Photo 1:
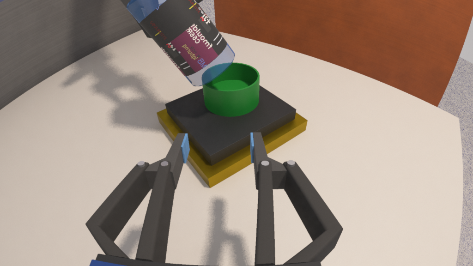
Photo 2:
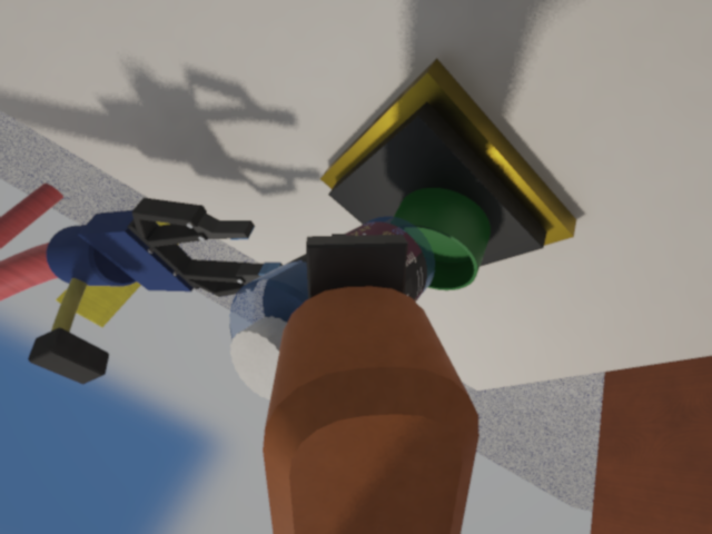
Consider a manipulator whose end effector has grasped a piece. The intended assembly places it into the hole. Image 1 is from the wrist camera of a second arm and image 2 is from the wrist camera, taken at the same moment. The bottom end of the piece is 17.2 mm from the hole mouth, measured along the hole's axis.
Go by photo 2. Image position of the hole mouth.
(426, 260)

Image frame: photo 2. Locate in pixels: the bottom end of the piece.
(392, 259)

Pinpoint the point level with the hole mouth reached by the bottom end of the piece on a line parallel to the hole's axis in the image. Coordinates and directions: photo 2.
(401, 240)

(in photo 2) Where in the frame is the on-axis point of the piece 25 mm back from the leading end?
(375, 272)

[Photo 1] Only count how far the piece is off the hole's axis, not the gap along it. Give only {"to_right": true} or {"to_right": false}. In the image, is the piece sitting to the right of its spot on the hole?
{"to_right": false}

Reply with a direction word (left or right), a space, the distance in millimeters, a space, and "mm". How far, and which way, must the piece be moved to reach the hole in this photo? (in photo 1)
right 18.7 mm

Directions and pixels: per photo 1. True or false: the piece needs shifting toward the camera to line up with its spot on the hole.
False

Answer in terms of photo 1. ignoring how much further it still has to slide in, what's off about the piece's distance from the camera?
it's too close

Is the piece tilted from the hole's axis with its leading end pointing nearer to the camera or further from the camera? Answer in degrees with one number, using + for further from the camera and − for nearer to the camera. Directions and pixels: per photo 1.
-6

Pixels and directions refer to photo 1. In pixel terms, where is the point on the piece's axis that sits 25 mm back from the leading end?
(200, 52)

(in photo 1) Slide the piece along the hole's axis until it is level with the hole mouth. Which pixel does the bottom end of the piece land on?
(215, 82)

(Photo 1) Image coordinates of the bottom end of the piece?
(213, 69)

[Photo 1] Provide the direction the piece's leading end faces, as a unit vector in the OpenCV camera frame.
[0.55, 0.64, 0.54]

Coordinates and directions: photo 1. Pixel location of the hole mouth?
(230, 75)

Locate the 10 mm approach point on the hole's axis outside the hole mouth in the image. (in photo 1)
(230, 68)

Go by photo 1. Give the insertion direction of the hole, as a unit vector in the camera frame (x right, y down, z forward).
[0.03, 0.73, 0.68]

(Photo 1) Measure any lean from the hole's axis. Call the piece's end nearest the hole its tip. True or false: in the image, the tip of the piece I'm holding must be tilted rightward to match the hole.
False

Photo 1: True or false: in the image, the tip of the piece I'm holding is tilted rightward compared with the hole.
True

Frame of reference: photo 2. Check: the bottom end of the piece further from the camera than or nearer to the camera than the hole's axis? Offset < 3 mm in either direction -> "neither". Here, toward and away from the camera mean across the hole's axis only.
Nearer

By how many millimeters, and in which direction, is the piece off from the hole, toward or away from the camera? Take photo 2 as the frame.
9.3 mm toward the camera

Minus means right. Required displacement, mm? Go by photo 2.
-21.5 mm

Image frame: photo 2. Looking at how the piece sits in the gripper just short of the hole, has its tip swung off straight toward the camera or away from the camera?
Its tip has swung 30° away from the camera.
